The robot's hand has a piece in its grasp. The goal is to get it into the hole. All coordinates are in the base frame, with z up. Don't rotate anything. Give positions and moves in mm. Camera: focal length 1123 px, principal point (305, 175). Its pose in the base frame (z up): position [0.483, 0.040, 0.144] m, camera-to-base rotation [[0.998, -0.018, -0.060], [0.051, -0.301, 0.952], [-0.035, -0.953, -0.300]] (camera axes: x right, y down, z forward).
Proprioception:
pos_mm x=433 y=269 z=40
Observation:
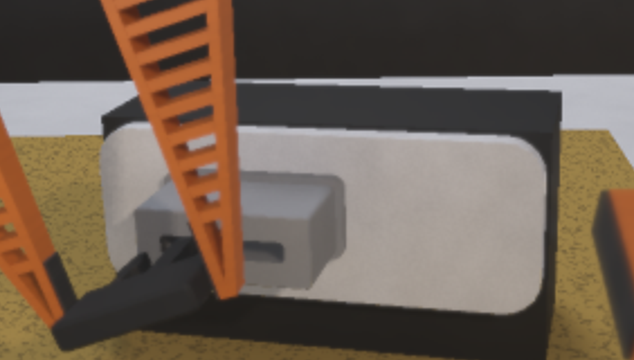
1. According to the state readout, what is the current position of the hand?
x=433 y=269 z=40

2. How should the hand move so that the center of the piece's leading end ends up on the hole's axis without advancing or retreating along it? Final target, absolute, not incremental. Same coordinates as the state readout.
x=441 y=267 z=39

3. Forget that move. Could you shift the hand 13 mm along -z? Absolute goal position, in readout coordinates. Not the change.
x=433 y=269 z=27
